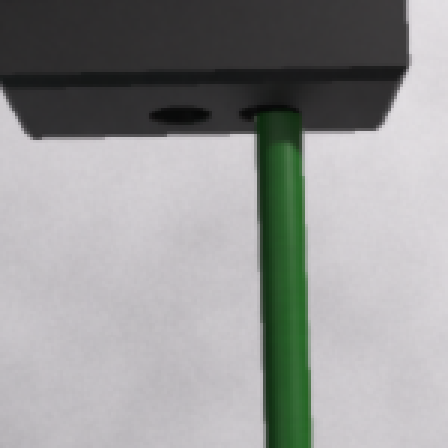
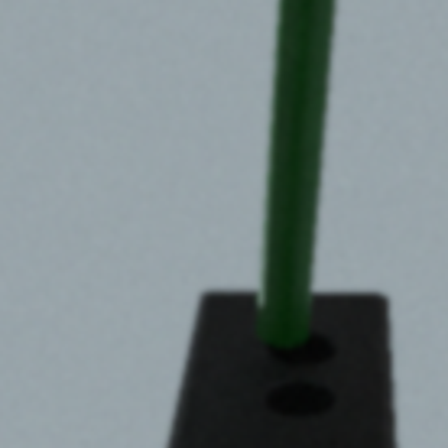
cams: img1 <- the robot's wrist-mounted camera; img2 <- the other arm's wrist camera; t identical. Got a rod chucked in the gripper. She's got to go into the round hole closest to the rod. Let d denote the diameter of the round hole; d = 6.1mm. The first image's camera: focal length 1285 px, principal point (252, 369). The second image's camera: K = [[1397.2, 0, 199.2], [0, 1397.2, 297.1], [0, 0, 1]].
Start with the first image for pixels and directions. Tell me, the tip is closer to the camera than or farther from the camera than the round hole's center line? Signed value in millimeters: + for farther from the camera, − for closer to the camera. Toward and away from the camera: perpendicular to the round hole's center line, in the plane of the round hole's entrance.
-2
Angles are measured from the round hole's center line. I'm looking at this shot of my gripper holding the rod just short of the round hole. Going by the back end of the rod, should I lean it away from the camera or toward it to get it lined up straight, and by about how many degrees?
Toward the camera, 4.0°
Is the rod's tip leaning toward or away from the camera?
It's leaning toward the camera.
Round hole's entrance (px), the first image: (268, 114)
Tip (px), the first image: (278, 114)
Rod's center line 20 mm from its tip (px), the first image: (284, 313)
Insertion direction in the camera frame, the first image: [-0.03, -0.99, 0.11]
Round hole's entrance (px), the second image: (302, 348)
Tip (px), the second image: (281, 337)
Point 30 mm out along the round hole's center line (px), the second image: (304, 26)
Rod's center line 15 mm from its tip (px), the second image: (293, 185)
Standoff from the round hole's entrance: 1 mm
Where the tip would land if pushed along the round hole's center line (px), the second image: (281, 343)
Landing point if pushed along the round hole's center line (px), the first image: (277, 107)
